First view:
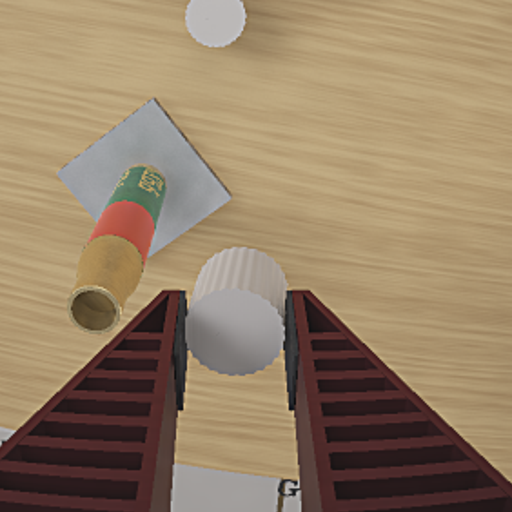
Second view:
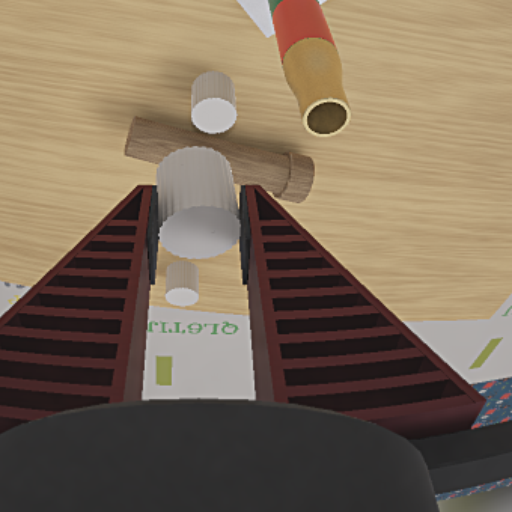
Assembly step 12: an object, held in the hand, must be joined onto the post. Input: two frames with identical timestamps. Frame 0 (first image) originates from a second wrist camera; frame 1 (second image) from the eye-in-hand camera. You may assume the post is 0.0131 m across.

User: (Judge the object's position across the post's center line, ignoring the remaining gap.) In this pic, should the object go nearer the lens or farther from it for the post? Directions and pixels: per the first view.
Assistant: Farther
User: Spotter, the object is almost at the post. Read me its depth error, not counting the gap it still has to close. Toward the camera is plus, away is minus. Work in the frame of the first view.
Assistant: +18.1 mm
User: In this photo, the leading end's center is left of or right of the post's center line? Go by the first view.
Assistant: right
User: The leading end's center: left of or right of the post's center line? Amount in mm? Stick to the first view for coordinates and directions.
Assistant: 31.4 mm right
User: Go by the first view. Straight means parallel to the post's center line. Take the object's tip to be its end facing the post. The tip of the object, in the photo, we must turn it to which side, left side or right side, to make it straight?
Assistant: left
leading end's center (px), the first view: (242, 288)
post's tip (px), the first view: (93, 311)
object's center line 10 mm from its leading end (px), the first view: (238, 309)
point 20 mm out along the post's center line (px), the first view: (76, 354)
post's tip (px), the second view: (327, 118)
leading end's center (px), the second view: (193, 174)
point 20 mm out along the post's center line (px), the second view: (341, 171)
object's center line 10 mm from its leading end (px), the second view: (196, 202)
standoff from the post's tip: 8.8 mm
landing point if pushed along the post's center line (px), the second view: (193, 151)
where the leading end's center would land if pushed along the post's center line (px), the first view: (241, 270)
